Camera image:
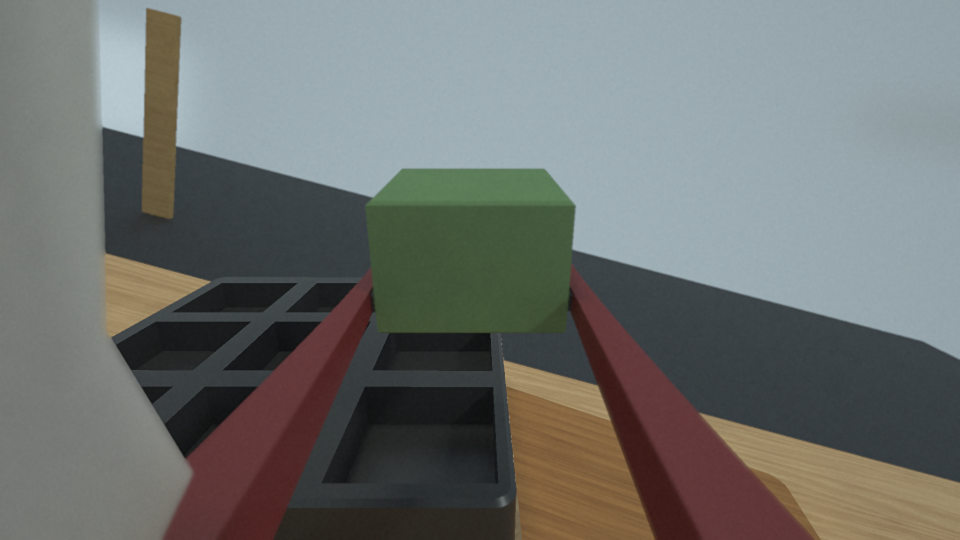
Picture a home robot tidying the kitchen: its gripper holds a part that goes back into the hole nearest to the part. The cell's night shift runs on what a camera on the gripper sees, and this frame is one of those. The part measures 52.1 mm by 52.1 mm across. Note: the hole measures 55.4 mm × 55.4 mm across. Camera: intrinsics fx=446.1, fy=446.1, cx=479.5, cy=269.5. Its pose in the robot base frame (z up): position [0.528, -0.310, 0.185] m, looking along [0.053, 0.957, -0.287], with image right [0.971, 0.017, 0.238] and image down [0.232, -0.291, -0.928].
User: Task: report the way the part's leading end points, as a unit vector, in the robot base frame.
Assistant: [0.24, 0.09, -0.97]

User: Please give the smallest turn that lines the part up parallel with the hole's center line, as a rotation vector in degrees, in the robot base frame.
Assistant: [-5, 0, -1]

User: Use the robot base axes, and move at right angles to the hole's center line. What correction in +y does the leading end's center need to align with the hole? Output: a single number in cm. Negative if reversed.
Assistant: 0.22

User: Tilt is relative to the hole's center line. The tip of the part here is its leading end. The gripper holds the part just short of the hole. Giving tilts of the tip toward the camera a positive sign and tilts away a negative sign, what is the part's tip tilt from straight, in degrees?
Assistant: -5°

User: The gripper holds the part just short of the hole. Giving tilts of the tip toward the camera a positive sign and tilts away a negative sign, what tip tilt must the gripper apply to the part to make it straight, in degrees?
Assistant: +5°

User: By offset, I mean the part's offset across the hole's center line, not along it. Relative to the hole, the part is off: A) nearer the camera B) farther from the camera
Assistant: A

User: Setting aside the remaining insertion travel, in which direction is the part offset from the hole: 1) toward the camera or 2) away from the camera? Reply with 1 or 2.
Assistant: 1

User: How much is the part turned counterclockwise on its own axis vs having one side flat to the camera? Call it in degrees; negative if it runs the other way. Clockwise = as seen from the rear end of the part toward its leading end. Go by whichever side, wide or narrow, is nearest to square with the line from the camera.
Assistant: -1

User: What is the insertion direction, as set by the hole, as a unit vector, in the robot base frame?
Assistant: [0.24, 0.00, -0.97]

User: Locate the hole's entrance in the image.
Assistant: (421, 427)

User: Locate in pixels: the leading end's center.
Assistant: (472, 295)

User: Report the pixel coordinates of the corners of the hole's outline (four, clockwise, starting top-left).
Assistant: (364, 386), (493, 386), (498, 483), (321, 483)

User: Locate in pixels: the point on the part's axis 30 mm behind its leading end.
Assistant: (472, 206)

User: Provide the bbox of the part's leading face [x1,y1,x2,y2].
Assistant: [382, 267, 561, 333]

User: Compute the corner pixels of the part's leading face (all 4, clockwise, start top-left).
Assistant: (408, 267), (539, 267), (561, 333), (382, 333)

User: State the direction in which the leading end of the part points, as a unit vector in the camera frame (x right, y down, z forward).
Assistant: [0.00, 0.93, 0.37]

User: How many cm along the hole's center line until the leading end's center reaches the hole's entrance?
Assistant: 5.34 cm

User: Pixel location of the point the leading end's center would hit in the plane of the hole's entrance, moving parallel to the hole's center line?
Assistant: (473, 431)
